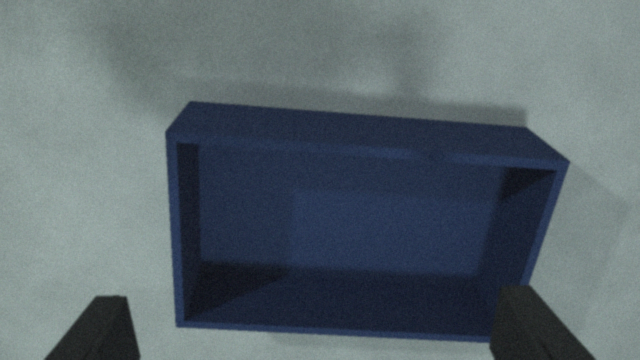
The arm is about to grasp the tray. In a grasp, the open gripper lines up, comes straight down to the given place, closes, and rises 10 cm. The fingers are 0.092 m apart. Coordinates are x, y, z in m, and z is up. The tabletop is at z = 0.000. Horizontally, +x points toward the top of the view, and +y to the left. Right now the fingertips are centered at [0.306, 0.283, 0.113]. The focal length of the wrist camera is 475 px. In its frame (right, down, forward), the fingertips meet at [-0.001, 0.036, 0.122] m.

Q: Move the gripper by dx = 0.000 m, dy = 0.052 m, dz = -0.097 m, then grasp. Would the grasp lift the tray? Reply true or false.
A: true
